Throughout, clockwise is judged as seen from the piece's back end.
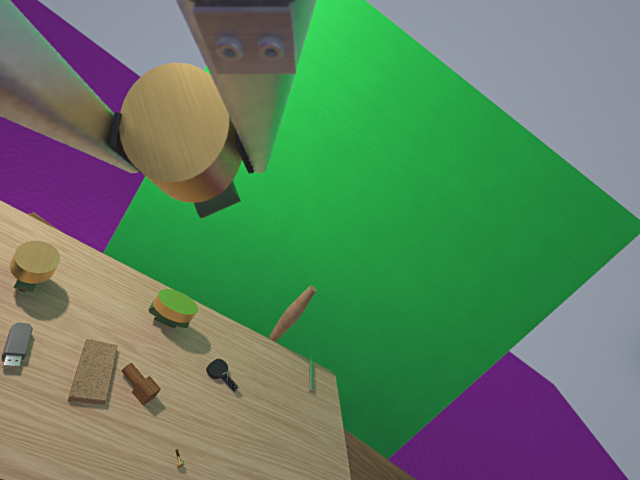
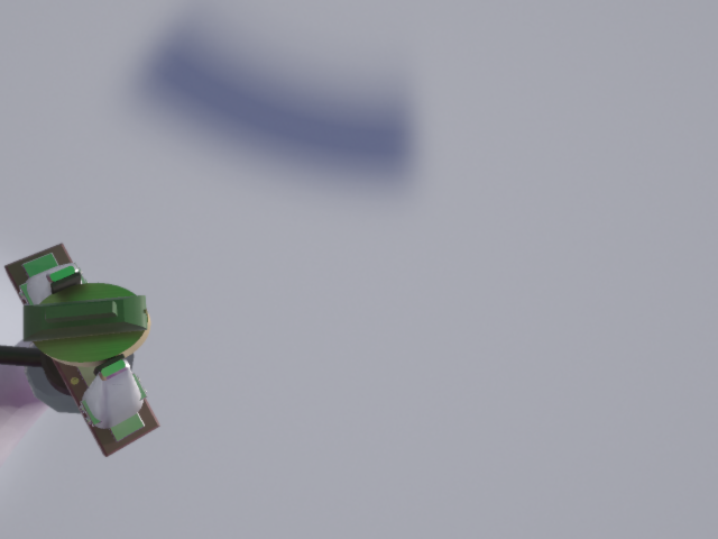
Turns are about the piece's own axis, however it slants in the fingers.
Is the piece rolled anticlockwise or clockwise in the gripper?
Anticlockwise

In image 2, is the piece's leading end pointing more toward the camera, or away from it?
Toward
